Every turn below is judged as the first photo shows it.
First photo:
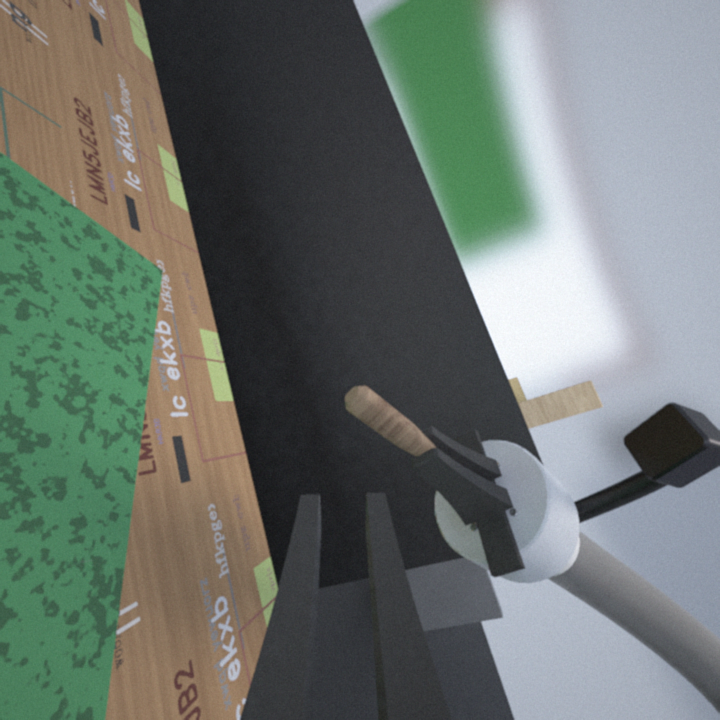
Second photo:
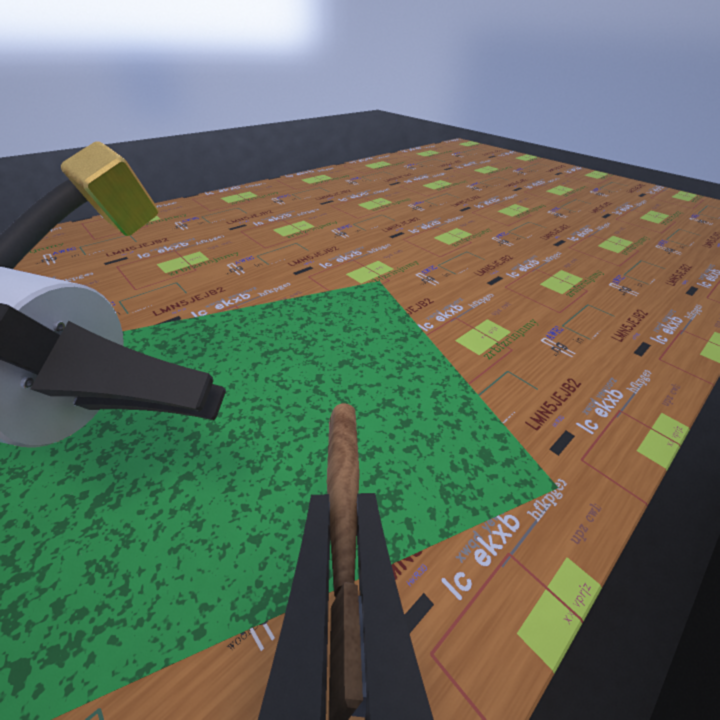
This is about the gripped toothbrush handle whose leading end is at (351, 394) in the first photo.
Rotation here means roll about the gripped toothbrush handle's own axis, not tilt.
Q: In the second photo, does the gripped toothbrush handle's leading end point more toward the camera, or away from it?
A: away
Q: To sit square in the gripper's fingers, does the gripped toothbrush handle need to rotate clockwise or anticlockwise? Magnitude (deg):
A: clockwise, 19°
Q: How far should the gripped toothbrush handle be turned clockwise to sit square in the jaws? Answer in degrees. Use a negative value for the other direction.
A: 19
